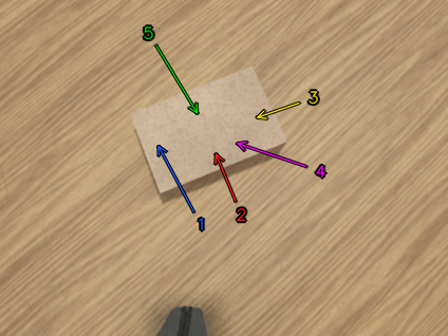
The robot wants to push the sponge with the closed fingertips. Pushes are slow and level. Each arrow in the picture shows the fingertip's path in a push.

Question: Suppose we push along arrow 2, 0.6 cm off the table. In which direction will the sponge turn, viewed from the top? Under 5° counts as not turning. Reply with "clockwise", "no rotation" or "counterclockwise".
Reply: no rotation
